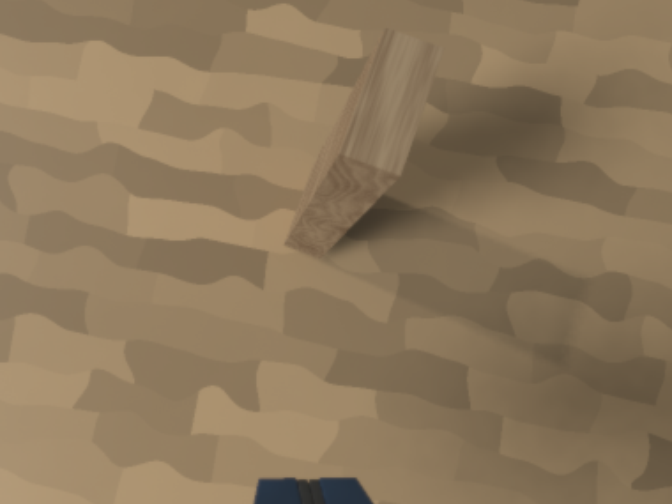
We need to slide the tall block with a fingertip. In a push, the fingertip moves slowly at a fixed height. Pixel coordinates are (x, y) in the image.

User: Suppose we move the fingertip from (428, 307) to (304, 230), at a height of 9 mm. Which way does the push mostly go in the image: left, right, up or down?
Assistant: left

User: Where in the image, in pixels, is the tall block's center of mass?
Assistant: (344, 170)

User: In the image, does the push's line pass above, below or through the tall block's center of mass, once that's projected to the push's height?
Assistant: Below it

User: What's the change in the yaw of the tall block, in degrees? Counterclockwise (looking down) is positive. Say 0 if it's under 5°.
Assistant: -59
